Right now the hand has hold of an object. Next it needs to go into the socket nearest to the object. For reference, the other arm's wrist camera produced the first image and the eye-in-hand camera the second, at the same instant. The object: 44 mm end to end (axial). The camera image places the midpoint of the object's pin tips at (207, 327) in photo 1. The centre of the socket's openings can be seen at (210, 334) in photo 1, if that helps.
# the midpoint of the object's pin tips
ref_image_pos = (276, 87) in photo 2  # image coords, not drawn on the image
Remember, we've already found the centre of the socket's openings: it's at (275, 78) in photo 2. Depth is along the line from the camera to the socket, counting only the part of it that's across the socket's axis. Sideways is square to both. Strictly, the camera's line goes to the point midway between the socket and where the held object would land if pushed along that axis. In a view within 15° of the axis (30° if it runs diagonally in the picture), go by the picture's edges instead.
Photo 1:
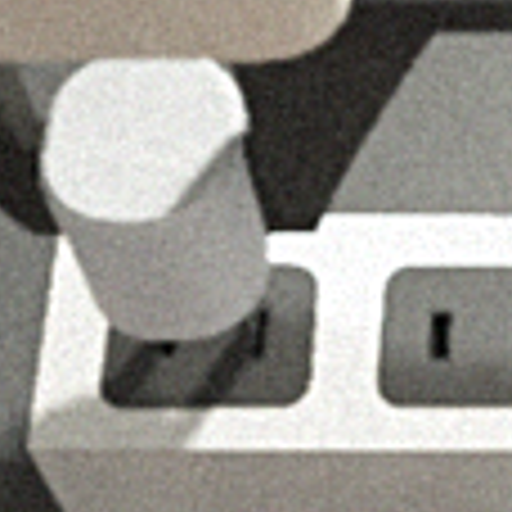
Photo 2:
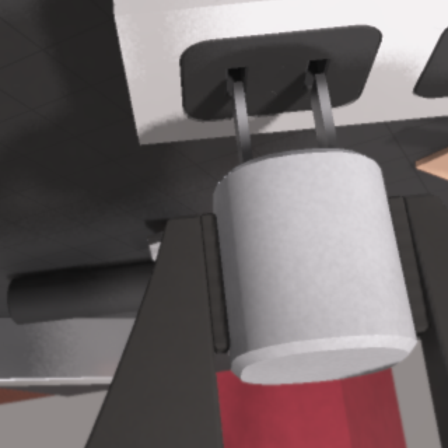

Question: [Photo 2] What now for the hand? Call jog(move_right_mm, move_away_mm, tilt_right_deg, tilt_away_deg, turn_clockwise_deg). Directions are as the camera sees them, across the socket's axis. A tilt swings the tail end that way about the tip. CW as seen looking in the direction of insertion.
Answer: jog(0.1, 0.1, 0, 0, 0)
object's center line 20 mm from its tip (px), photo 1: (179, 247)
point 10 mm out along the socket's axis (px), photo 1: (196, 296)
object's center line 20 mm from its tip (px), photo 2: (294, 202)
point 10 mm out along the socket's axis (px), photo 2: (284, 133)
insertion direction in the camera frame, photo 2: [-0.07, -0.93, 0.37]
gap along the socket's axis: 1.7 mm
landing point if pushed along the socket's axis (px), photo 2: (275, 78)
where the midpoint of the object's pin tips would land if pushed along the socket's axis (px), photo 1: (209, 333)
